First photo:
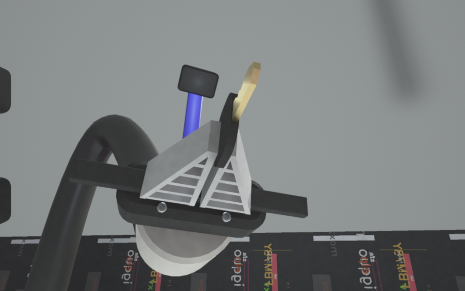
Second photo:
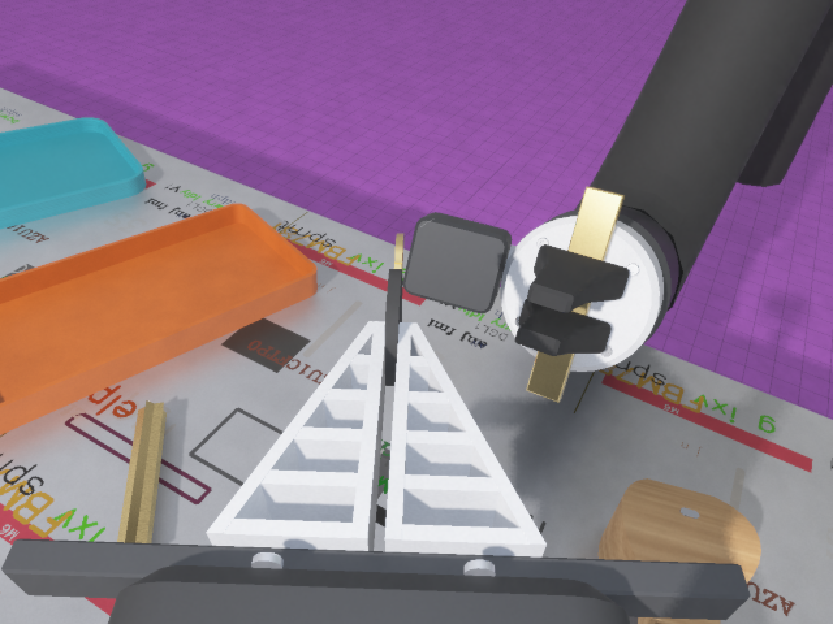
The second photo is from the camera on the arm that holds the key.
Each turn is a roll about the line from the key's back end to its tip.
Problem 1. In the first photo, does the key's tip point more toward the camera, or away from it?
Toward
